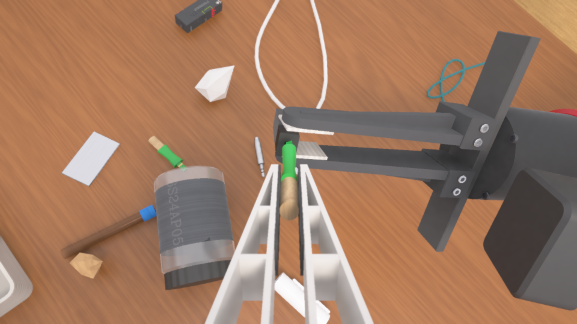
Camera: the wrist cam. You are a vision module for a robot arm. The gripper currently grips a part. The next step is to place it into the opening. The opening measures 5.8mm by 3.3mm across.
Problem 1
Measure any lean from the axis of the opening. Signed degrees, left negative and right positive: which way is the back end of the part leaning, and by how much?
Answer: -5°
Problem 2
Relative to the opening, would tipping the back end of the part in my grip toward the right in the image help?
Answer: Yes
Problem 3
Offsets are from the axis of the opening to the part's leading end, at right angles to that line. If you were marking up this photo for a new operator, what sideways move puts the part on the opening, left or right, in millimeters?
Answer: Left, 0.7 mm
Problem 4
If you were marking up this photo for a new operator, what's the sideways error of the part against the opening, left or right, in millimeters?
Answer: Right, 0.7 mm
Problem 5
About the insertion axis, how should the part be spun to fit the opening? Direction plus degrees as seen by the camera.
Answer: CW 12°
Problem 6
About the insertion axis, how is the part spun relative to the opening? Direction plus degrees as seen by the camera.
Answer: CCW 12°
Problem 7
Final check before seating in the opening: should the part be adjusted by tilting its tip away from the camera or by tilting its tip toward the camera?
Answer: It should be adjusted by tilting its tip 4° away from the camera.
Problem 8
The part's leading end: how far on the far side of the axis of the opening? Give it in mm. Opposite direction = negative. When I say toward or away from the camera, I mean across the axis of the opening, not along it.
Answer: -0.9
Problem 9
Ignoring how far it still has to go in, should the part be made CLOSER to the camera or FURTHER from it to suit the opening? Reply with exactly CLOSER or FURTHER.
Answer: FURTHER
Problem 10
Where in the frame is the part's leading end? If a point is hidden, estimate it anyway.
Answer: (289, 145)
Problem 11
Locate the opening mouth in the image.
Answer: (287, 145)
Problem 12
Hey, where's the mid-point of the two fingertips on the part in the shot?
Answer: (289, 178)
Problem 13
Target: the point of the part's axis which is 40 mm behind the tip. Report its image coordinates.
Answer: (289, 197)
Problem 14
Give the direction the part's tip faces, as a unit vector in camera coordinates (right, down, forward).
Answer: [0.00, -0.50, 0.87]
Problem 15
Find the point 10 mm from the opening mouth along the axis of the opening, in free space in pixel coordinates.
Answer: (289, 154)
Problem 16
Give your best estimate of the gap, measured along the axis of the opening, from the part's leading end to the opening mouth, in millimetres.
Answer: 1.7 mm
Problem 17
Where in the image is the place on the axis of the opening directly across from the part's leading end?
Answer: (288, 147)
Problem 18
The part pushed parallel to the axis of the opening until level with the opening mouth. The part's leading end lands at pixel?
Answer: (288, 143)
